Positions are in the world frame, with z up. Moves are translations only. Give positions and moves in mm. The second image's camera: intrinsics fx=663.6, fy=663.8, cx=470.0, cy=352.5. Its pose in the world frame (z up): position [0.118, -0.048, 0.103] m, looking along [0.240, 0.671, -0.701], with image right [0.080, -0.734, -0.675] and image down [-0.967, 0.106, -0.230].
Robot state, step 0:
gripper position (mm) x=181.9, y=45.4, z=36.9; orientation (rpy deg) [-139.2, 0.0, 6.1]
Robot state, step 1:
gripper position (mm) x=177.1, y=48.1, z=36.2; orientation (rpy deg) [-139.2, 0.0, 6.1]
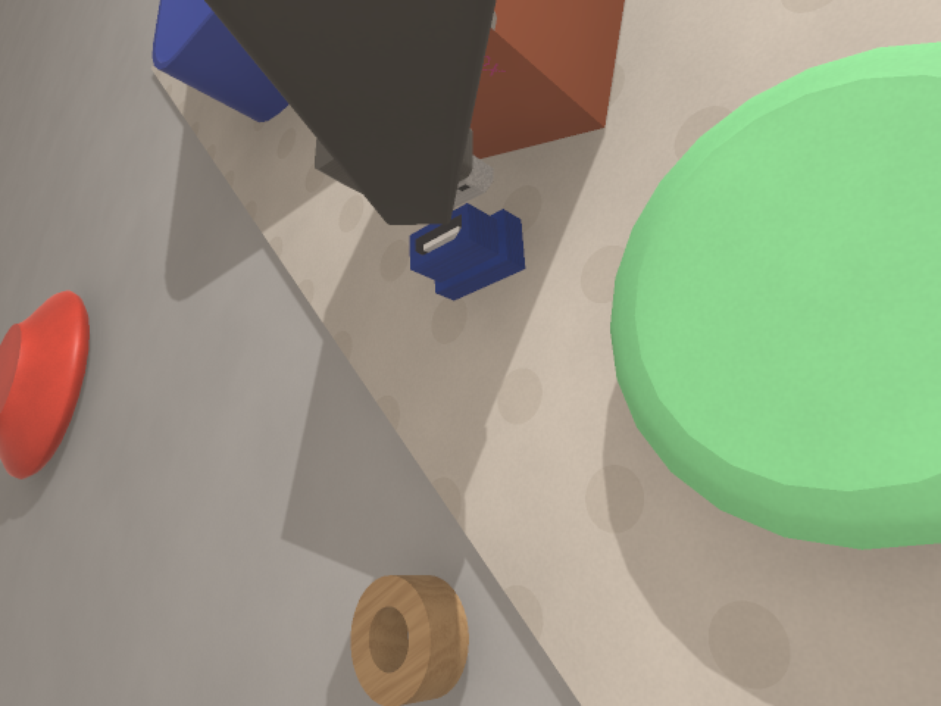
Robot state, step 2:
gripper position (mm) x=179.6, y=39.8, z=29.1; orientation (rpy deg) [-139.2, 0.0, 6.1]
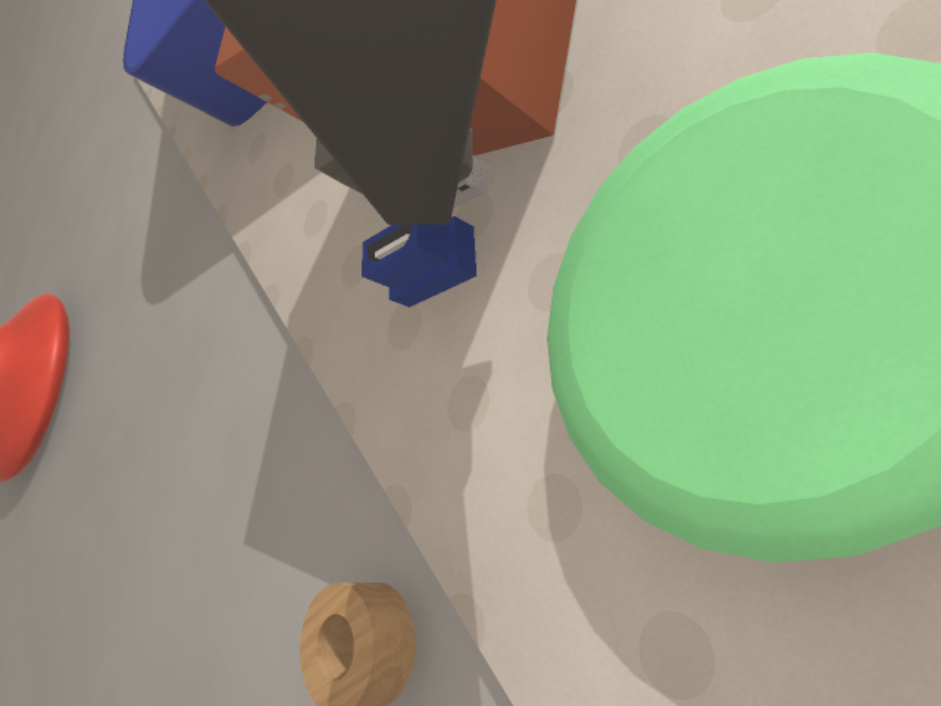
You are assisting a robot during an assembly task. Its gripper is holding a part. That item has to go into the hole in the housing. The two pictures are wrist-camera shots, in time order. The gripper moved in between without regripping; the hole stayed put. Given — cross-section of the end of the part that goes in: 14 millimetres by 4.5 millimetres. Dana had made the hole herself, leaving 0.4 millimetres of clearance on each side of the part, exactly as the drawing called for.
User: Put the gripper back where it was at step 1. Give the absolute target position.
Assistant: x=177.1, y=48.1, z=36.2
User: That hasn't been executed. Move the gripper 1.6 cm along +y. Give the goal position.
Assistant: x=179.6, y=55.8, z=29.1
